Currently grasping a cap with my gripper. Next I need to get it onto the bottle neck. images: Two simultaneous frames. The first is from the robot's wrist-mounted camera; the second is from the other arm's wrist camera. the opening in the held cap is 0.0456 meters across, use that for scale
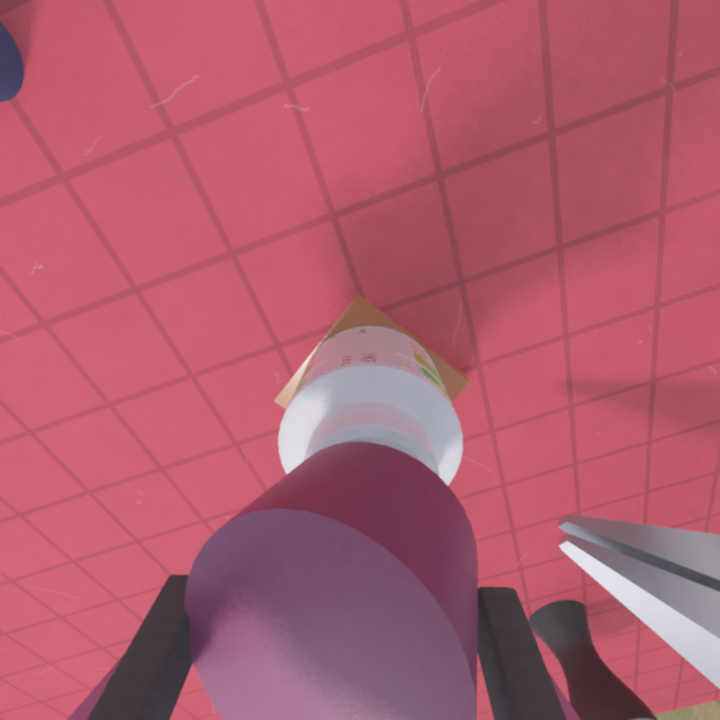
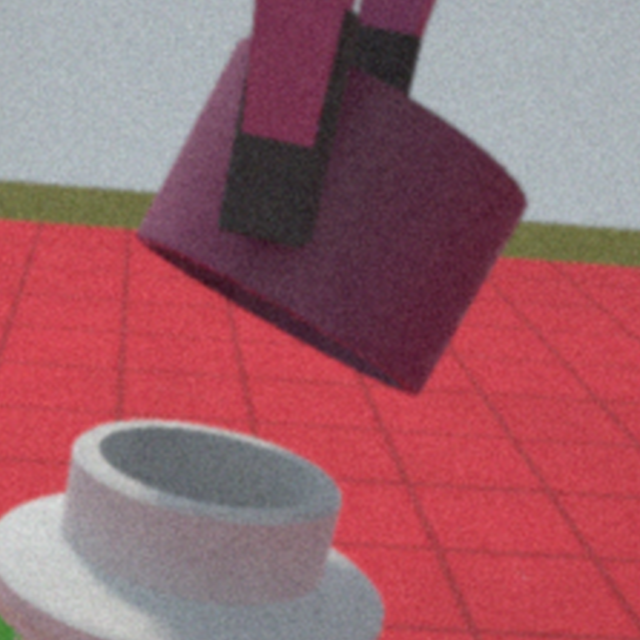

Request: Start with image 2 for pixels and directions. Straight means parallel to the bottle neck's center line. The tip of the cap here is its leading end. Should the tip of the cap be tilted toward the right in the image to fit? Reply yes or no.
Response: yes
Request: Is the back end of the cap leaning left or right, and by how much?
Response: Right, 17.3°
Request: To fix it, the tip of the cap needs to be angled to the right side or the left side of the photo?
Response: It needs to be angled to the right side.
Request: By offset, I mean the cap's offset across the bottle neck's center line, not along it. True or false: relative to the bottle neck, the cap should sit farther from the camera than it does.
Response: True
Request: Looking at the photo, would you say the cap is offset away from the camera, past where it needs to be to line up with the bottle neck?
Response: No
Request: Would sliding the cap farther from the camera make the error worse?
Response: No
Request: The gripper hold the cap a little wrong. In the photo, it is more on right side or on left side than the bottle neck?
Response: Right side
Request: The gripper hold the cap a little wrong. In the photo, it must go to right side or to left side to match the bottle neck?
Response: Left side
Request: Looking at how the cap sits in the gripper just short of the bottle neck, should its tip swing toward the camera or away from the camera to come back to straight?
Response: Its tip should swing 14.7° away from the camera.
